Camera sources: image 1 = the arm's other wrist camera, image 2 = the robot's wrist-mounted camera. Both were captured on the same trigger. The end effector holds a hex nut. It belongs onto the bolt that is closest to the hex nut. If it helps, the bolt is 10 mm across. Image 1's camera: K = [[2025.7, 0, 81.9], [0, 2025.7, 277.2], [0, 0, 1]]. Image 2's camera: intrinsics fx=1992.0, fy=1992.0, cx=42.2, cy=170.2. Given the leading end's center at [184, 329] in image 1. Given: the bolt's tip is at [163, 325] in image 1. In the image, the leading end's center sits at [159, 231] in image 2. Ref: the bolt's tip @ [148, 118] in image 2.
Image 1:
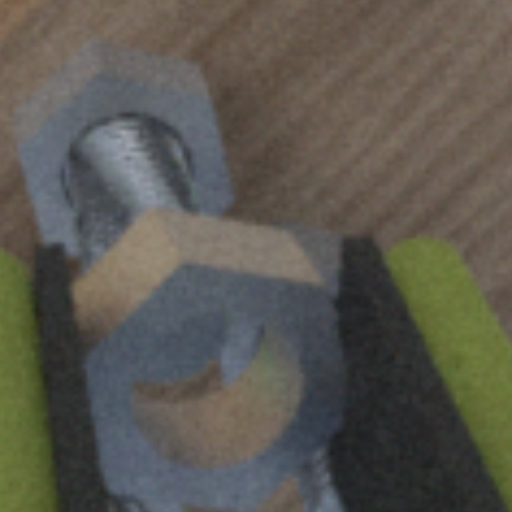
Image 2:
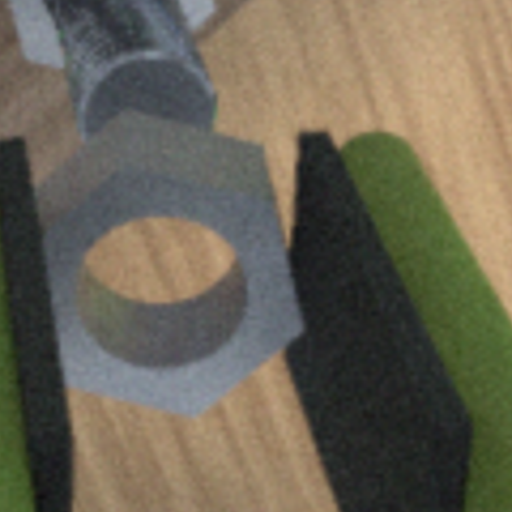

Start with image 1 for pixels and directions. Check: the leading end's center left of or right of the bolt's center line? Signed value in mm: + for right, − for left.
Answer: 1.3
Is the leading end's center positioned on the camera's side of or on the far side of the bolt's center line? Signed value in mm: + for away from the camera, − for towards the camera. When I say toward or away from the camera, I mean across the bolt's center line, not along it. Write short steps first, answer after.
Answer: Image 1: leading end at [184, 329], bolt at [163, 325]
Image 2: leading end at [159, 231], bolt at [148, 118]
Let g be the gap along the axis, d the offset away from image 1's camera, and s the offset to the right in image 1
s ≈ 1.3 mm
In image 1 it looks 0.6 mm out along the axis: 0.46 g + 0.89 d - 0.01 s = 0.6
In image 2 it looks 7.3 mm out along the axis: 0.42 g - 0.91 d - 0.05 s = 7.3
Solving: g = 9.0 mm, d = -4.0 mm
Answer: -4.0
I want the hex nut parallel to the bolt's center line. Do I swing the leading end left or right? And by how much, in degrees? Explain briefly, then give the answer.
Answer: Leading end at [184, 329]
10 mm back along its center line: [223, 403]
If it were straight, that would be at [205, 404]
The difference has a component of 18.6 px right
At about 16.7 px/mm, that's 18.6 / 16.7 = 1.1 mm
Its tail end leans asin(1.1 / 10) = 6° that way, so its leading end points left
Answer: 6° right
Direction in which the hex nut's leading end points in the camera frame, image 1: [-0.19, -0.42, 0.89]
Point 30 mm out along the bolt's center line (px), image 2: [215, 337]
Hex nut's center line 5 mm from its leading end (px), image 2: [160, 267]
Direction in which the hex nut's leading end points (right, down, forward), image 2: [0.04, -0.43, 0.90]
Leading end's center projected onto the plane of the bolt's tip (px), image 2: [142, 173]
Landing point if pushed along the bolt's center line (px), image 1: [169, 269]
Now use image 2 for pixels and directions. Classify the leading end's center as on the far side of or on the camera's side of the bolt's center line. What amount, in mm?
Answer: 4.0 mm to the far side
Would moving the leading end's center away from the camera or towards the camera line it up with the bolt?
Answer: Towards
